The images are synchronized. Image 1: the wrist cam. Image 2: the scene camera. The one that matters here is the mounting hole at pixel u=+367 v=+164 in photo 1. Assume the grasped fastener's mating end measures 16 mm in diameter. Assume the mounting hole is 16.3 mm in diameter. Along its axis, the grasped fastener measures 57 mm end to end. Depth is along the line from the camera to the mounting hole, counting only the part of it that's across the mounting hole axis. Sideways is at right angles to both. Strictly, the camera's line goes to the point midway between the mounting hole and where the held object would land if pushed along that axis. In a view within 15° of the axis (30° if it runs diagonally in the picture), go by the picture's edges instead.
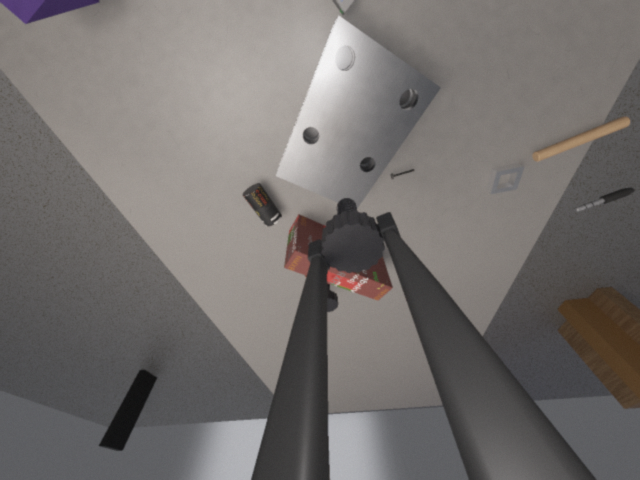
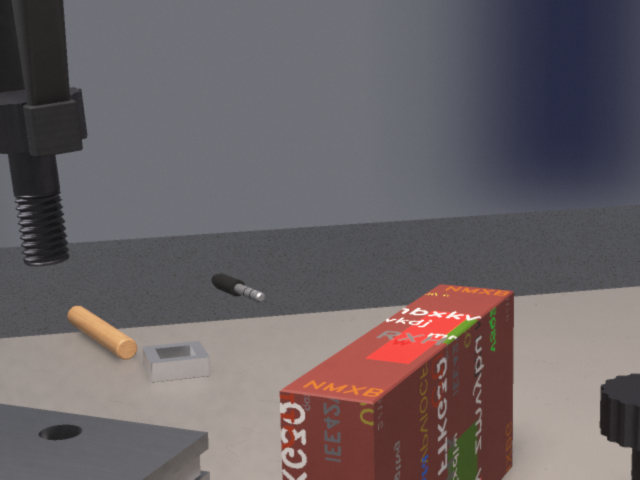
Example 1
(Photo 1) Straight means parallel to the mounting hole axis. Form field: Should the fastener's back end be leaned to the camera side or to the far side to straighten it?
The back end should be leaned 4.1° to the far side.

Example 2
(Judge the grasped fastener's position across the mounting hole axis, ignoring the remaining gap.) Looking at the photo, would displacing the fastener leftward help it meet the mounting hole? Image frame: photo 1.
No

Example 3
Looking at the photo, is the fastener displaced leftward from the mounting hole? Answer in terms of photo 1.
Yes
